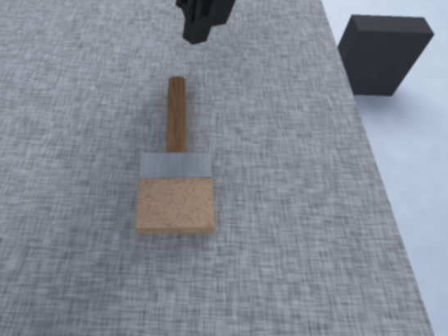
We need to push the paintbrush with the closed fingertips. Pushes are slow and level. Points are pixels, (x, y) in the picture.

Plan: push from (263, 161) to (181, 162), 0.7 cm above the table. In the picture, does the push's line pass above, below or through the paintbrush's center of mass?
Through it

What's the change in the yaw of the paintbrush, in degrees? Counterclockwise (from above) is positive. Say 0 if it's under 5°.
0
